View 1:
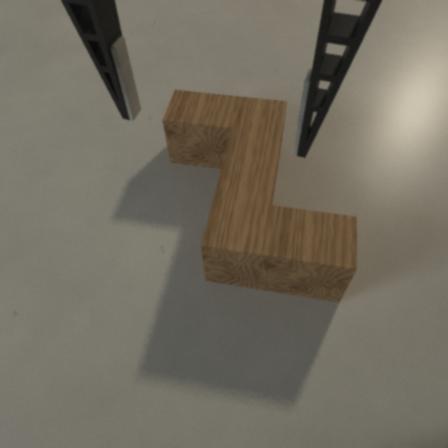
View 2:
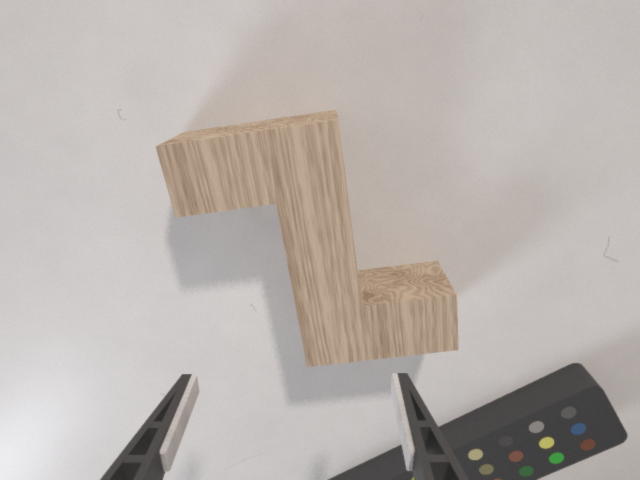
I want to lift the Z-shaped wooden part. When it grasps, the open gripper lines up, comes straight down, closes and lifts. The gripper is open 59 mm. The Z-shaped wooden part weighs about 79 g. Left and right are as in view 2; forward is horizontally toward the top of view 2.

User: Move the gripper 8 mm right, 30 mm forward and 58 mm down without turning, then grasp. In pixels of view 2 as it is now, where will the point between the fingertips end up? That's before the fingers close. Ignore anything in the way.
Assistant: [320, 224]

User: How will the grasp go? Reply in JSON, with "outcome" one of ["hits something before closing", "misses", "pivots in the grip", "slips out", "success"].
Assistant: {"outcome": "success"}
